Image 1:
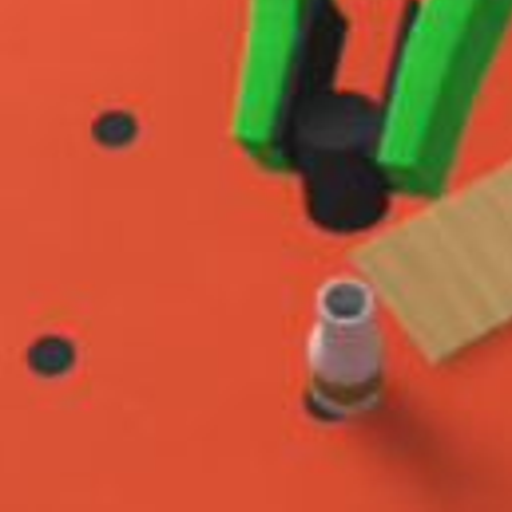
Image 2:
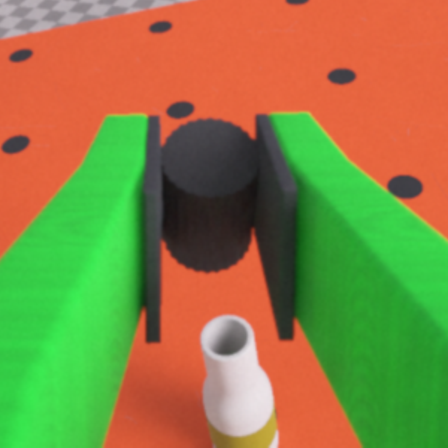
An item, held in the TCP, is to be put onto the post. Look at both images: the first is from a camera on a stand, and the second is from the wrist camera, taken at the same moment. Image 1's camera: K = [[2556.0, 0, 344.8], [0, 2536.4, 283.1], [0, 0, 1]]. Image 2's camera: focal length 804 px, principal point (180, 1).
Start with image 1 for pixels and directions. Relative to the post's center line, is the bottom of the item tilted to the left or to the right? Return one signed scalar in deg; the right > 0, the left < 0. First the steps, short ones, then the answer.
Bottom at (348, 204)
20 mm back along its center line: (339, 126)
If it were straight, that would be at (347, 145)
The difference has a component of 8.5 px to the left
At about 5.47 px/mm, that's 8.5 / 5.47 = 1.6 mm
Its upper end leans asin(1.6 / 20) = 5° that way, so its bottom points to the right
=> 5

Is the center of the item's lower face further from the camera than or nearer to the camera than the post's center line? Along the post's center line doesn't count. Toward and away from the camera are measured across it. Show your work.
Image 1: bottom at (348, 204), post at (345, 300)
Image 2: bottom at (207, 232), post at (226, 336)
Let g be the gap along the axis, d the offset away from image 1's camera, and s the offset to the right in image 1
s ≈ 0.6 mm
In image 1 it looks 18.3 mm out along the axis: 0.51 g + 0.86 d = 18.3
In image 2 it looks 17.7 mm out along the axis: 0.62 g - 0.77 d - 0.18 s = 17.7
Solving: g = 31.8 mm, d = 2.4 mm
=> Further

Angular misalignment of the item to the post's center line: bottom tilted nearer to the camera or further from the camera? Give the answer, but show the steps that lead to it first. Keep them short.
If it were straight, the item would be seen about 33° from end-on
It's seen about 46° from end-on
Its upper end leans 46 - 33 = 13° further from the camera, so its bottom points nearer to the camera
=> Nearer

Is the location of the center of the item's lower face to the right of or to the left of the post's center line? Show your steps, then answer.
Bottom at (348, 204), post at (345, 300)
Gap along the axis ≈ 31.9 mm
Pushed straight on, it lands at (348, 290)
Its miss has a component of 3.1 px to the right
Scale that way ≈ 5.02 px/mm
Offset = 3.1 / 5.02 = 0.6 mm
=> Right
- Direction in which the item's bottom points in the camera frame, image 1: [0.08, 0.70, 0.71]
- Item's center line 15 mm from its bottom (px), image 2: (209, 181)
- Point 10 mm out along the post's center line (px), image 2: (220, 303)
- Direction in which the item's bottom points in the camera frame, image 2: [0.00, 0.76, 0.65]
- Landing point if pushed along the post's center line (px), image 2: (228, 347)
